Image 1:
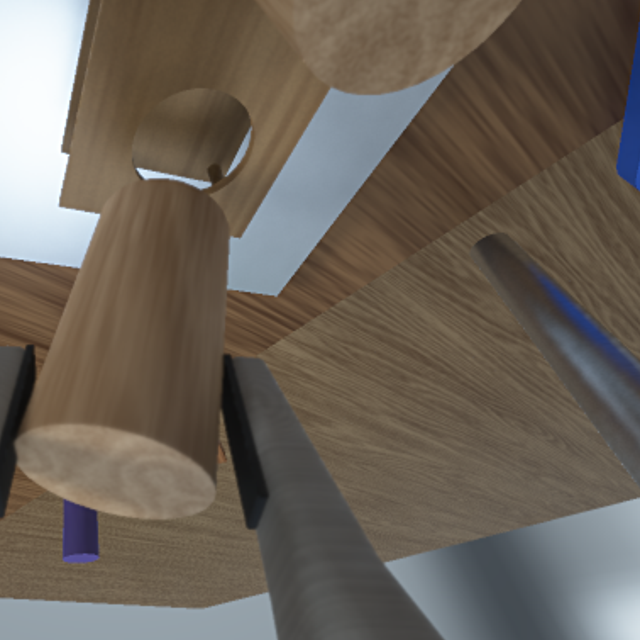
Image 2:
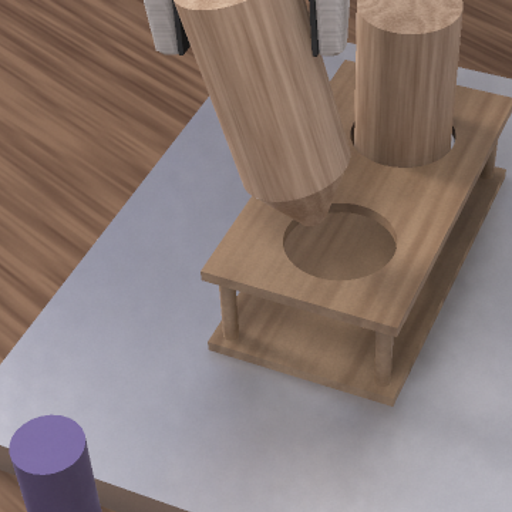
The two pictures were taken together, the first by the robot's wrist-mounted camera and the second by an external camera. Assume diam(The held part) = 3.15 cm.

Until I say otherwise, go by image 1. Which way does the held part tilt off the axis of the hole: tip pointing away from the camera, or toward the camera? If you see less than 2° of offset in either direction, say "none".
Away
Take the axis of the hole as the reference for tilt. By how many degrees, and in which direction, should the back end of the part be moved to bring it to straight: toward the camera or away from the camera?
7°, away from the camera
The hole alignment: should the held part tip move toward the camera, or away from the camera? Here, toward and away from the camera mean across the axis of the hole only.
Toward
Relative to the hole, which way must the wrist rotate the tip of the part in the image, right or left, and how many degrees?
Left, 14 degrees
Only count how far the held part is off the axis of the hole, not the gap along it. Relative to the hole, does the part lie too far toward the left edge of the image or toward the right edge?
It lies too far toward the left edge.
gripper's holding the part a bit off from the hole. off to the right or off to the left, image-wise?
to the left
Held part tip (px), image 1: (171, 191)
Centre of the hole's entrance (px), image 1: (192, 149)
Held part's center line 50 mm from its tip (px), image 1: (141, 335)
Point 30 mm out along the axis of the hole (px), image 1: (214, 218)
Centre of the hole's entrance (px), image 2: (339, 240)
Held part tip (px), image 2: (313, 217)
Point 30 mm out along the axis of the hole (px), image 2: (340, 161)
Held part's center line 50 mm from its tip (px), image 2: (264, 71)
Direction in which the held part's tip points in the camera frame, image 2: [0.28, 0.70, 0.65]
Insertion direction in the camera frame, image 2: [0.03, 0.68, 0.73]
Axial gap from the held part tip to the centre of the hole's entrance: 12.4 mm
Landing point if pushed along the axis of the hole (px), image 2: (313, 249)
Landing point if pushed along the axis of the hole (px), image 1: (165, 165)
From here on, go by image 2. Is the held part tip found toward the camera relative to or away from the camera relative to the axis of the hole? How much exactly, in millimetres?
Toward, 3.8 mm
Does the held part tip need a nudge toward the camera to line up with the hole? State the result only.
No
